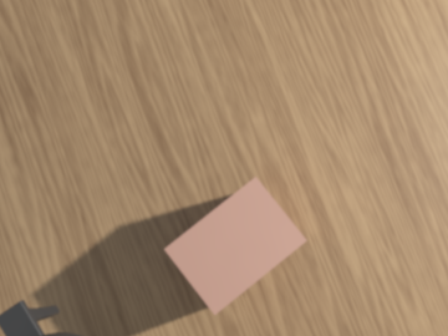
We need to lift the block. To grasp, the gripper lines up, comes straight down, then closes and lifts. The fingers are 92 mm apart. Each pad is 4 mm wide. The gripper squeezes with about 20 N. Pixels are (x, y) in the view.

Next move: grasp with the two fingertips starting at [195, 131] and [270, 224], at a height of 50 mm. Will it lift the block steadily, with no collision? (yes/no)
no
